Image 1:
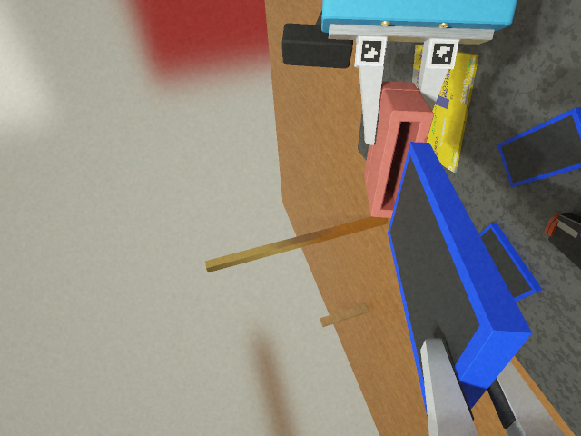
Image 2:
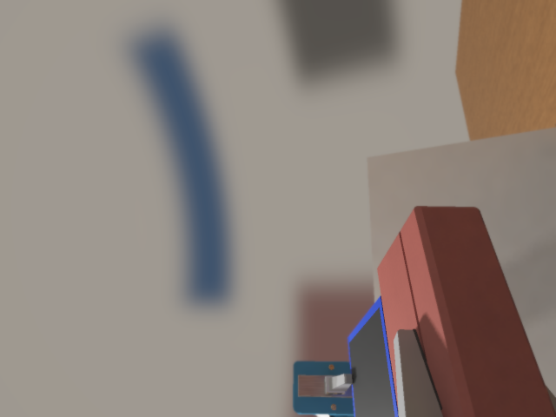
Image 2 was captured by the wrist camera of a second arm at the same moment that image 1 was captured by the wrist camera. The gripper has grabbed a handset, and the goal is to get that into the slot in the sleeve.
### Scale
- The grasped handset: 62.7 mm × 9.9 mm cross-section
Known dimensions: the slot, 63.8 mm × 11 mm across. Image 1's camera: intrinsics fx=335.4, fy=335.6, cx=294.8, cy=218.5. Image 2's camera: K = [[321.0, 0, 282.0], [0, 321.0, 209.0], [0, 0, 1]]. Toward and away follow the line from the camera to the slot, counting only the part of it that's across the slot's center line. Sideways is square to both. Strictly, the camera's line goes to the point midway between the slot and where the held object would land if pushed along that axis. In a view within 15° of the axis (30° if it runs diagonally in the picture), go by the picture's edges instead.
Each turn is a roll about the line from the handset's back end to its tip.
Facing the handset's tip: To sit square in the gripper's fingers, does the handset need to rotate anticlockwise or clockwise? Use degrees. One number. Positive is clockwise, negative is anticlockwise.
0
